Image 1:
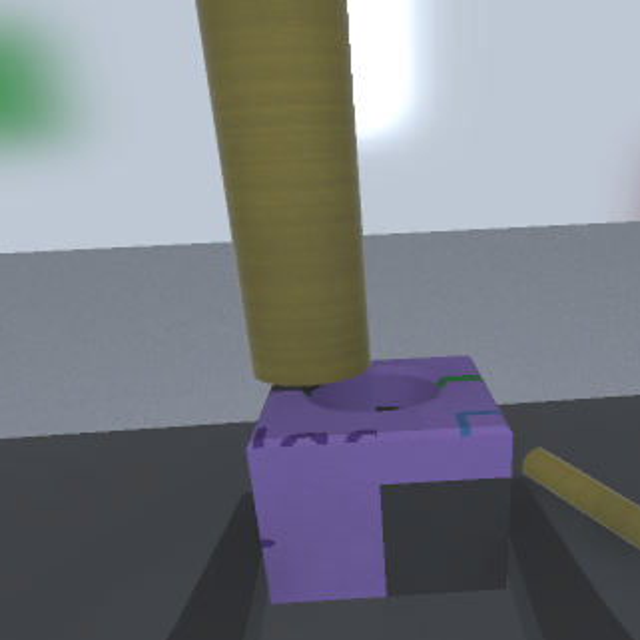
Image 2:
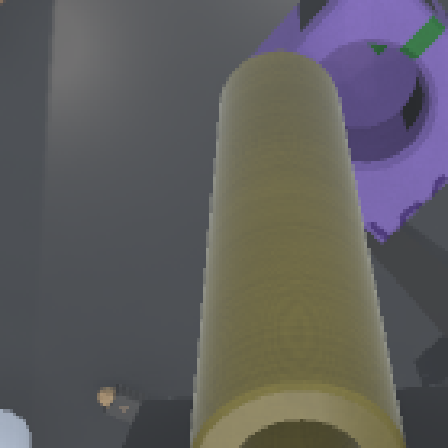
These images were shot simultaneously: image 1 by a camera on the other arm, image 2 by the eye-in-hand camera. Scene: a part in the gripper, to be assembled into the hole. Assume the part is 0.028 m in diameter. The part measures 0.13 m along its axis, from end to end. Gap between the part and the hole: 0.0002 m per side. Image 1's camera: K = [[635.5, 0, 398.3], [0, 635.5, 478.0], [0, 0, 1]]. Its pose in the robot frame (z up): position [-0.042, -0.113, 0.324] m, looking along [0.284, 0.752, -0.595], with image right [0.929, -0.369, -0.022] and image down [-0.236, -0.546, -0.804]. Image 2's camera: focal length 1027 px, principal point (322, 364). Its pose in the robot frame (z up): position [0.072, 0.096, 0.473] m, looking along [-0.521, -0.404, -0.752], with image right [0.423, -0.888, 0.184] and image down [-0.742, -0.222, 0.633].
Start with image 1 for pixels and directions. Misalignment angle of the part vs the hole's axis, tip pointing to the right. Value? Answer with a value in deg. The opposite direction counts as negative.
0
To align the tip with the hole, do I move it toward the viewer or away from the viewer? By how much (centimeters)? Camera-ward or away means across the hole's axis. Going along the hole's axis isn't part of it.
1.58 cm toward
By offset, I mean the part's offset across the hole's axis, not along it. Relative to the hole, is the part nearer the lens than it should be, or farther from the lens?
Farther
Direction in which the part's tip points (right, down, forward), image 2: [-0.05, -0.56, 0.83]
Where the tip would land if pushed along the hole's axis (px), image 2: (280, 109)
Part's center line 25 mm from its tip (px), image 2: (282, 152)
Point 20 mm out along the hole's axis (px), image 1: (368, 291)
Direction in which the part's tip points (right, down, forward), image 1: [0.04, 0.89, 0.45]
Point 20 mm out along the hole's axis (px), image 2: (378, 139)
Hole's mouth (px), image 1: (374, 386)
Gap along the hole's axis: 0.07 cm
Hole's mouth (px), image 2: (369, 107)
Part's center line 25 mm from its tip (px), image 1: (300, 255)
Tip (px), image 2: (280, 110)
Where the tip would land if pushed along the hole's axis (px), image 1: (312, 369)
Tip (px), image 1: (312, 366)
